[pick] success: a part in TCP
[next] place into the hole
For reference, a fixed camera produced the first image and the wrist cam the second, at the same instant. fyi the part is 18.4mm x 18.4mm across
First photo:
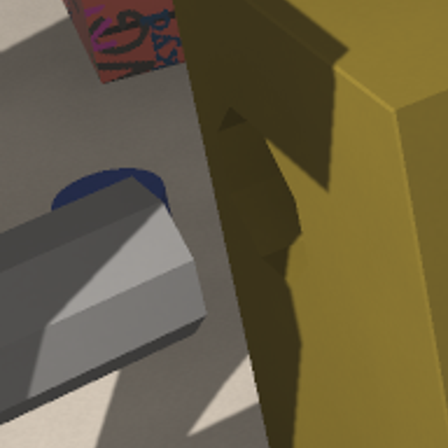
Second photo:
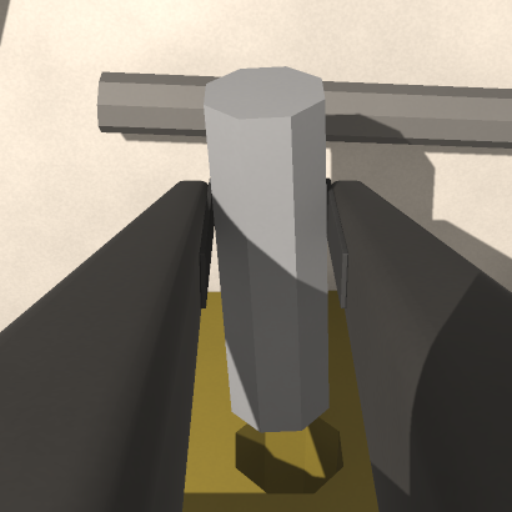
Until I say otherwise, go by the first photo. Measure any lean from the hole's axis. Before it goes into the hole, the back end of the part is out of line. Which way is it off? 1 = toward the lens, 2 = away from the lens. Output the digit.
1

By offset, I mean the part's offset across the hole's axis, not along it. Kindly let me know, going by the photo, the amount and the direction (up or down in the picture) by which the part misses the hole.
Down, 2.0 mm

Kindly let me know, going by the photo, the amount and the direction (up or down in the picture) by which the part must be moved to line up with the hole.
Up, 2.0 mm

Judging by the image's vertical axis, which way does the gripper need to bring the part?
Up

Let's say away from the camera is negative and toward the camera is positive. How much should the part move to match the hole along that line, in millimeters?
-1.0 mm

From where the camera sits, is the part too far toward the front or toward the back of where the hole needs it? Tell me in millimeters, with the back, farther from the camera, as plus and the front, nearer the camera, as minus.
-1.0 mm

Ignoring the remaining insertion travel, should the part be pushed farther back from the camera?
Yes.

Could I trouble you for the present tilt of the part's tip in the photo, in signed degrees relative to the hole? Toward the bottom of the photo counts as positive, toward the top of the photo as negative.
-2°
